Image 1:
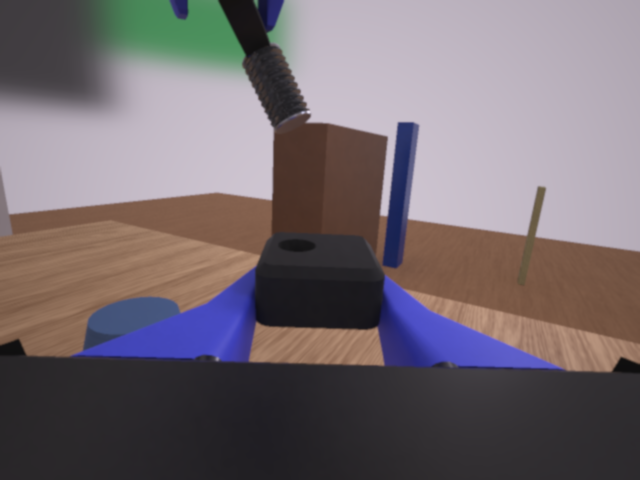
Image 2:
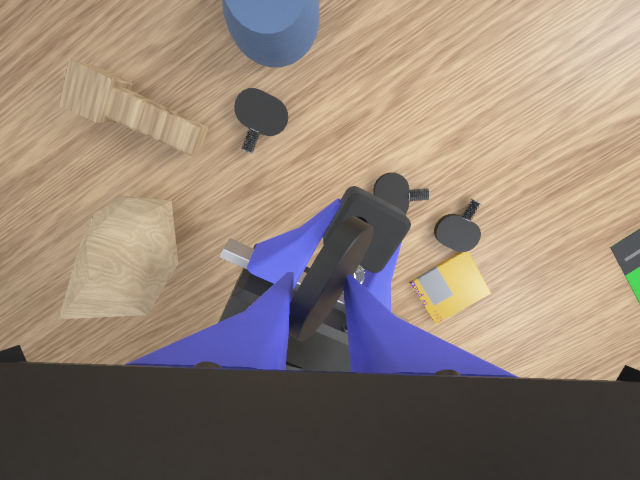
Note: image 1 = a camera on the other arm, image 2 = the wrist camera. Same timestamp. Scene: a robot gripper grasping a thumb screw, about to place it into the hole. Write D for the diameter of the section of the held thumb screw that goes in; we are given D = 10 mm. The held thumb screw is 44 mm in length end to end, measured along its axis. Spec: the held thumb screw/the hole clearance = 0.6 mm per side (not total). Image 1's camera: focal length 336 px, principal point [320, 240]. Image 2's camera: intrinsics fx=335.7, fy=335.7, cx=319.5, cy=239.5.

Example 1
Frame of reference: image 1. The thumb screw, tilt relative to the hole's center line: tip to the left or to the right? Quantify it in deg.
27.8° right
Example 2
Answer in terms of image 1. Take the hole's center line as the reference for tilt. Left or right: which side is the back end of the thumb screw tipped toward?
Left
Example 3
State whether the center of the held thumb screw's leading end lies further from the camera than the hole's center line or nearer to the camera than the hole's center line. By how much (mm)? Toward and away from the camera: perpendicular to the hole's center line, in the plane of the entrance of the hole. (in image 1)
9 mm nearer
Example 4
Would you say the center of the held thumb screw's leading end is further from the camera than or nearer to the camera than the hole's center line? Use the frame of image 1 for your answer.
nearer
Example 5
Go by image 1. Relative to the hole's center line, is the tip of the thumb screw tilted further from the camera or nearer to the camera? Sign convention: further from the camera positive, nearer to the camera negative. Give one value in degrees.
-14.9
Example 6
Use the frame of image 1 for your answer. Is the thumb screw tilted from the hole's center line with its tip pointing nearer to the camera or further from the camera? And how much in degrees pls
14.9° nearer
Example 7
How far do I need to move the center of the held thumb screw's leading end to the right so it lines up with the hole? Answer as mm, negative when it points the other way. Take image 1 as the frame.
2
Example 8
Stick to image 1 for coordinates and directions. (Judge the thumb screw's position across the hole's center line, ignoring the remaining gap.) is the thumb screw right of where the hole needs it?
no
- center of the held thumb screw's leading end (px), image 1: [293, 124]
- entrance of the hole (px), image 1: [297, 245]
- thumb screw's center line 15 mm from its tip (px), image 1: [264, 63]
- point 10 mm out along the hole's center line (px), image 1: [298, 211]
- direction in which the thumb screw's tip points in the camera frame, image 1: [0.43, 0.90, 0.09]
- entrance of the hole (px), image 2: [356, 227]
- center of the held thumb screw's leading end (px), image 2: [352, 275]
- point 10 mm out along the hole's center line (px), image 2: [359, 235]
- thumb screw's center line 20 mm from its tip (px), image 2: [338, 277]
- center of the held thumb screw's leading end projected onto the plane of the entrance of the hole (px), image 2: [345, 241]
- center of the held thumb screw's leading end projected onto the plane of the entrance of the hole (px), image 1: [290, 255]
